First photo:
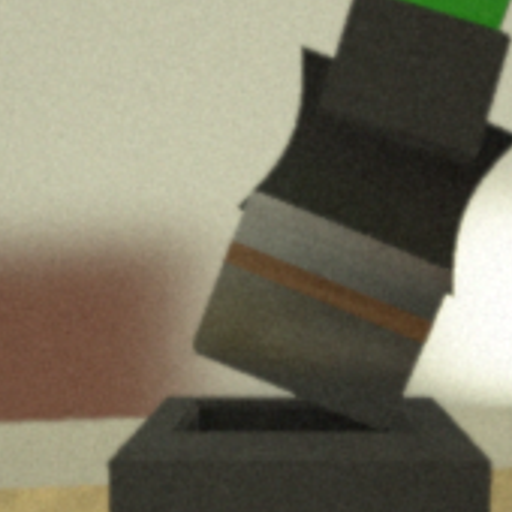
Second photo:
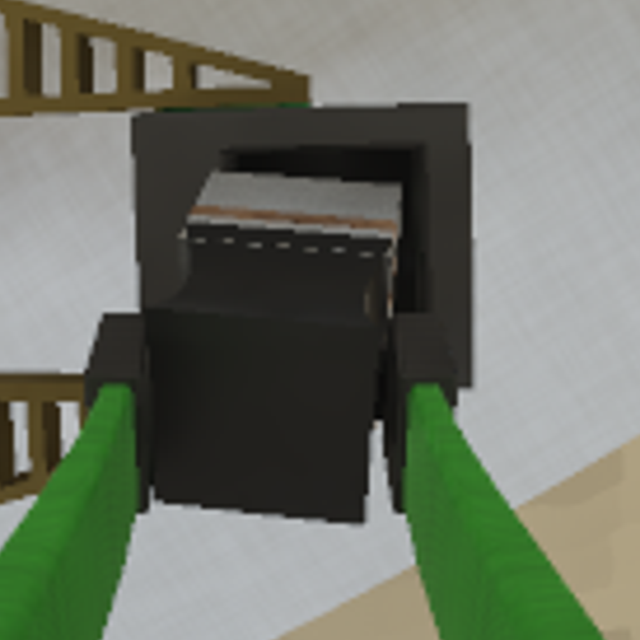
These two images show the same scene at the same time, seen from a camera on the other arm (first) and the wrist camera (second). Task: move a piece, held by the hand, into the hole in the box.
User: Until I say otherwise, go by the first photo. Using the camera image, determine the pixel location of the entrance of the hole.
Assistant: x=294, y=415
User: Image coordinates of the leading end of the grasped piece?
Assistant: x=298, y=371
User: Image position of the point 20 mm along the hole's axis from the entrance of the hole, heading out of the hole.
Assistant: x=294, y=280
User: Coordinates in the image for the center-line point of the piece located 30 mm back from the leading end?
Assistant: x=377, y=179
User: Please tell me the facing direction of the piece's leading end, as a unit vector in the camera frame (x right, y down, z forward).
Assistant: [-0.37, 0.88, 0.29]
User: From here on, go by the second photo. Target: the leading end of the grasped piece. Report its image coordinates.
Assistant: x=304, y=257
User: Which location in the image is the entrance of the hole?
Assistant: x=327, y=248
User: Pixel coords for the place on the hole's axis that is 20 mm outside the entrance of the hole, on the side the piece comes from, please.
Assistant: x=328, y=262
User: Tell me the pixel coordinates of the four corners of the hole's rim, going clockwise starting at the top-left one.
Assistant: x=226, y=154, x=421, y=148, x=426, y=340, x=234, y=346
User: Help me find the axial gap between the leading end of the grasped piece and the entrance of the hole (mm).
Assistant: 6.9 mm
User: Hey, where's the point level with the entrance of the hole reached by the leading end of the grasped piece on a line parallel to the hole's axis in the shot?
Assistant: x=305, y=252
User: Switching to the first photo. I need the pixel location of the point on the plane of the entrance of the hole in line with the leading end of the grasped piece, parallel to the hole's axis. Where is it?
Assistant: x=298, y=418
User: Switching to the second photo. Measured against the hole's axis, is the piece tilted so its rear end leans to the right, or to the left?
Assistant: Left
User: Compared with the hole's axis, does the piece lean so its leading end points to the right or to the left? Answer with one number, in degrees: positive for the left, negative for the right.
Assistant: -6.8
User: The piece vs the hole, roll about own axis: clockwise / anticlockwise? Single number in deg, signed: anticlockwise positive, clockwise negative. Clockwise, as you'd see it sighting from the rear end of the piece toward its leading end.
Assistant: -4.9
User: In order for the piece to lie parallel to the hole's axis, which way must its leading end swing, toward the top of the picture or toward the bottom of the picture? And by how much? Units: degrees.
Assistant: Down, 22.0°
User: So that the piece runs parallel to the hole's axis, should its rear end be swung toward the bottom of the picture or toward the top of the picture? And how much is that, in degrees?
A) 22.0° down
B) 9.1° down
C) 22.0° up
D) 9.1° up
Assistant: C
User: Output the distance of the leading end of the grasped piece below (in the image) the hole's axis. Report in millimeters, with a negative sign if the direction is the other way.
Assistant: +0.7
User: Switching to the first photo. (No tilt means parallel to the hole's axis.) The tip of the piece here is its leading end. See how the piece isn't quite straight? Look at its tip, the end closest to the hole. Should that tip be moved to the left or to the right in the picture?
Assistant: Right
